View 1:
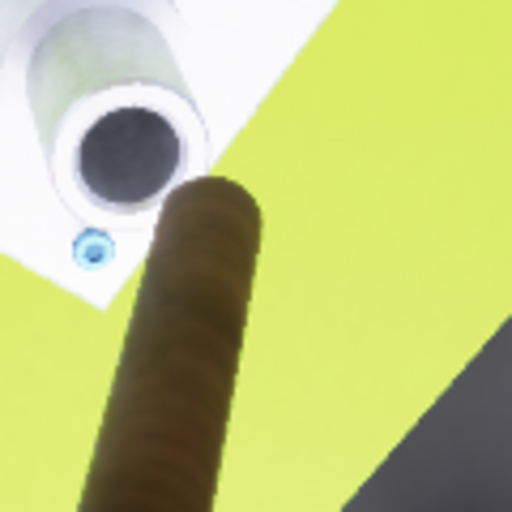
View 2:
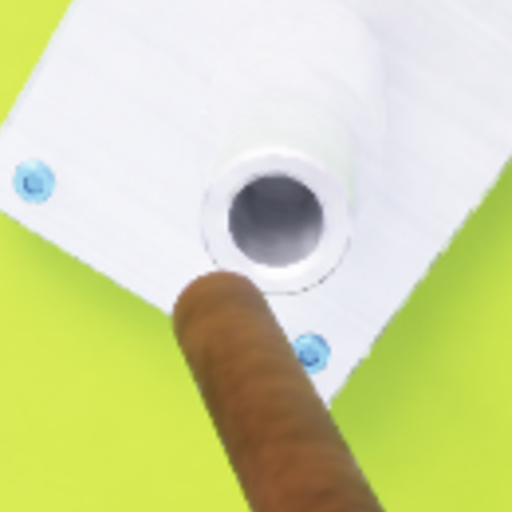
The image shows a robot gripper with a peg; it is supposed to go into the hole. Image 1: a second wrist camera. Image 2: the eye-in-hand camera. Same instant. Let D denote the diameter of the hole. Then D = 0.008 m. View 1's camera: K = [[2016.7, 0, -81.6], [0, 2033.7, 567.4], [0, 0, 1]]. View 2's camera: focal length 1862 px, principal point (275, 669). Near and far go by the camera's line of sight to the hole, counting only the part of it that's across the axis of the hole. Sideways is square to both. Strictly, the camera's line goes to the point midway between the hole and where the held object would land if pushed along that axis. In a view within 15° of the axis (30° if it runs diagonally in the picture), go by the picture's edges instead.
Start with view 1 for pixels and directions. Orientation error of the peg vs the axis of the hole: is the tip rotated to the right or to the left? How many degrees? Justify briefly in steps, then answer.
Tip at (210, 224)
30 mm back along its center line: (159, 445)
If it were straight, that would be at (304, 443)
The difference has a component of 134.8 px to the left
At about 17.3 px/mm, that's 134.8 / 17.3 = 7.8 mm
Its tail end leans asin(7.8 / 30) = 15° that way, so its tip points to the right
=> 15° right

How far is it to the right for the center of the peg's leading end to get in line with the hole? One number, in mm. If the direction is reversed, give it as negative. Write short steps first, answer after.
Tip at (210, 224), hole at (130, 159)
Gap along the axis ≈ 15.3 mm
Pushed straight in, it lands at (173, 140)
Its miss has a component of 47.3 px to the right
Scale that way ≈ 13.21 px/mm
Offset = 47.3 / 13.21 = 3.6 mm
=> -3.6

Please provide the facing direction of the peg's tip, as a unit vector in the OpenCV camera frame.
[0.21, -0.56, 0.80]

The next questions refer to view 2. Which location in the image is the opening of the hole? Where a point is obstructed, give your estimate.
(275, 225)

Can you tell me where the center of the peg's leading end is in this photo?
(219, 317)

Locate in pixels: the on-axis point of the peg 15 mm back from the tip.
(260, 400)

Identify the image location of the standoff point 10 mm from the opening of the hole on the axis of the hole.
(267, 272)

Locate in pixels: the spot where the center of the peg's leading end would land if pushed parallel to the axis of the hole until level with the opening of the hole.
(236, 241)

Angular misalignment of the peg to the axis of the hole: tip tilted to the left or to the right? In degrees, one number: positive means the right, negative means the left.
-16

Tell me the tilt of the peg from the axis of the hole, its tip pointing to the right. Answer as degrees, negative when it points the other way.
-16
